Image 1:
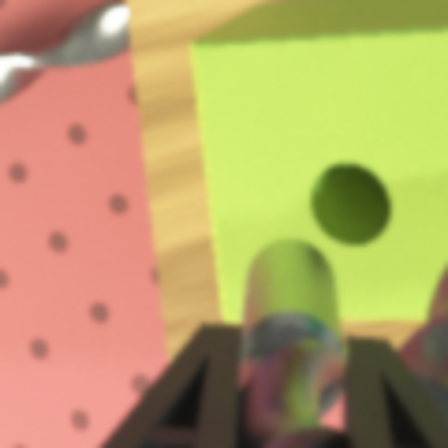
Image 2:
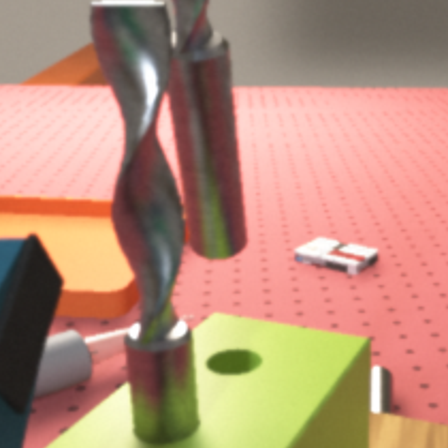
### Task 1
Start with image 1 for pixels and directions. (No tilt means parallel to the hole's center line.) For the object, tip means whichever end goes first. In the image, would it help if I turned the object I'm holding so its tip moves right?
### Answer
Yes

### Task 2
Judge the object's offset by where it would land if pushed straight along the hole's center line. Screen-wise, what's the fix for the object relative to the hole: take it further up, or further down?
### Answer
Take it further up on the screen.

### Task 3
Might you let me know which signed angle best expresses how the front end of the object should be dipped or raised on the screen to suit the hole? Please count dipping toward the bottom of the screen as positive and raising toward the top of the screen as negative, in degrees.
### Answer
-7°

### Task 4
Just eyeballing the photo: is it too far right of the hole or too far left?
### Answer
It's too far left.

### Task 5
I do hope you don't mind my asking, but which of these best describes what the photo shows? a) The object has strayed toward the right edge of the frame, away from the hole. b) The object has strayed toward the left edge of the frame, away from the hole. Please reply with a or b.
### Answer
b
